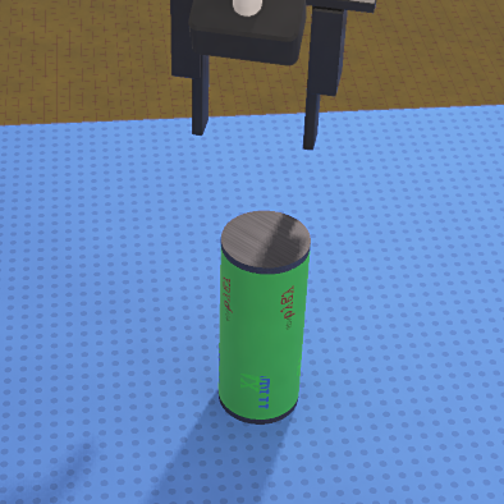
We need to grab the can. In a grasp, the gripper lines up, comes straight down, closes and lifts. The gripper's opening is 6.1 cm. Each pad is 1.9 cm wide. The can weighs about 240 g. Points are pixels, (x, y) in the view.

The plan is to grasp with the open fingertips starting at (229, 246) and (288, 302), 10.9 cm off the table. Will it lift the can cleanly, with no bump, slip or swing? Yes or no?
Yes
